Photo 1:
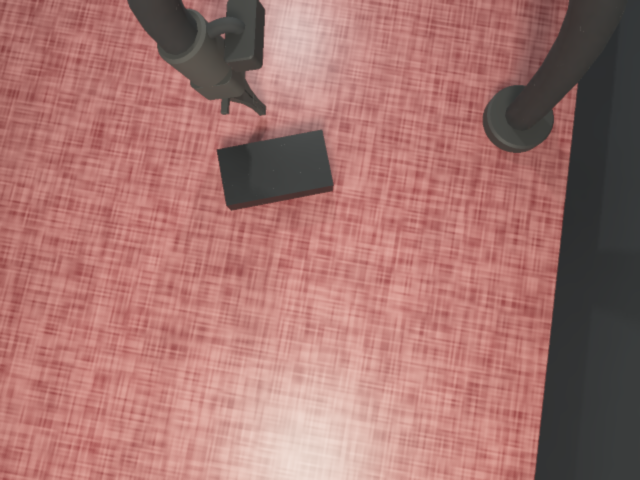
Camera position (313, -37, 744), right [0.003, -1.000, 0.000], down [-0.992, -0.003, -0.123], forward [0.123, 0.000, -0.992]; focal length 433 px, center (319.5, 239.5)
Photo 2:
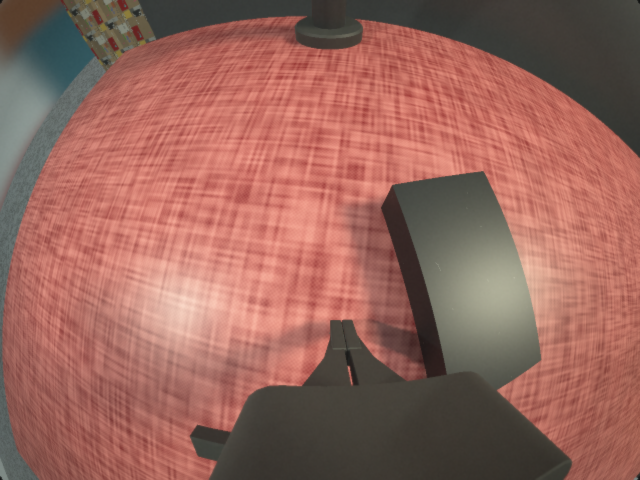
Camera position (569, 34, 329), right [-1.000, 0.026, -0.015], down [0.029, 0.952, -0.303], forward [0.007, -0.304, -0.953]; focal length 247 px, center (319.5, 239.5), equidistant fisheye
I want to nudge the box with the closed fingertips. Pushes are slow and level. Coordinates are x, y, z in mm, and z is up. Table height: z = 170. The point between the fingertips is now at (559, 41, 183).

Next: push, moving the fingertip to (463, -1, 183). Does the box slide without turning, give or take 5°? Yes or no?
No
